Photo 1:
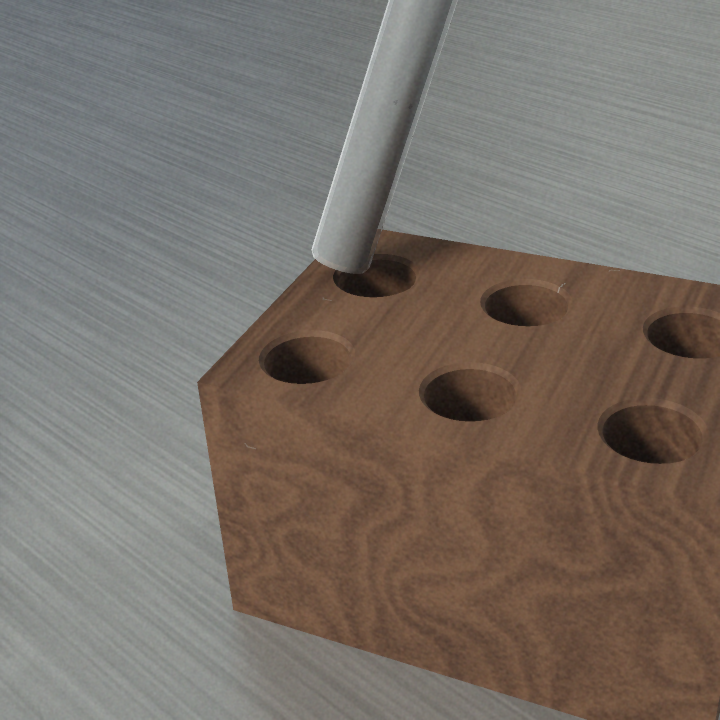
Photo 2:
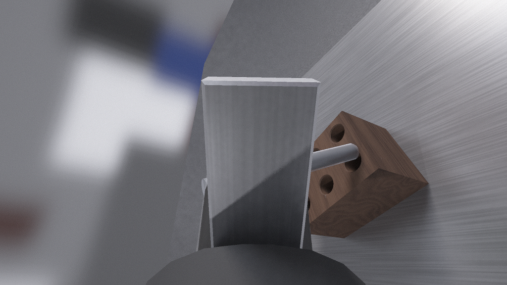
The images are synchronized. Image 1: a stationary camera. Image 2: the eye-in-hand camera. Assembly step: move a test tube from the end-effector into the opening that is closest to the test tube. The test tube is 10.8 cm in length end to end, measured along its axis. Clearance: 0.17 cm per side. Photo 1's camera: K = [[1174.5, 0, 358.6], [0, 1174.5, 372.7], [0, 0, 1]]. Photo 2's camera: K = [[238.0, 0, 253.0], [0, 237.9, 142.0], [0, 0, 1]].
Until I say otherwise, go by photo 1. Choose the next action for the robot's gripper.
Swing the test tube's back end 21° left and 13° toward the camera, pivoting on its tip. Move the test tube 6.9 mm right. Then slide it straight in.
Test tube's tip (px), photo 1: [339, 262]
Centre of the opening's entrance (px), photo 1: [376, 274]
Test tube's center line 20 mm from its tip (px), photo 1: [371, 161]
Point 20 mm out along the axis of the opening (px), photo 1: [371, 178]
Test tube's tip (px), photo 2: [352, 151]
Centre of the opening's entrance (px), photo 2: [351, 161]
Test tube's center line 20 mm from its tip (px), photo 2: [332, 156]
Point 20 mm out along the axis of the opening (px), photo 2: [330, 154]
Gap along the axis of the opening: 3.2 mm
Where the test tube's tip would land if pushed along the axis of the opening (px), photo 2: [355, 152]
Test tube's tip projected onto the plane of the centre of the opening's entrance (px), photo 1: [340, 277]
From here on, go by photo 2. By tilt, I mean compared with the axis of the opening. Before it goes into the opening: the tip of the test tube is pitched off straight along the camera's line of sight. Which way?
Away from the lens
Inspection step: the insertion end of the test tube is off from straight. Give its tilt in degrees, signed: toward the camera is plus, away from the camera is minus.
-9°
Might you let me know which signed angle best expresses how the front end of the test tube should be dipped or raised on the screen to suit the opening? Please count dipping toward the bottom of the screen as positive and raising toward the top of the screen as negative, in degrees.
+22°
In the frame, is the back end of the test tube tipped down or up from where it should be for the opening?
down
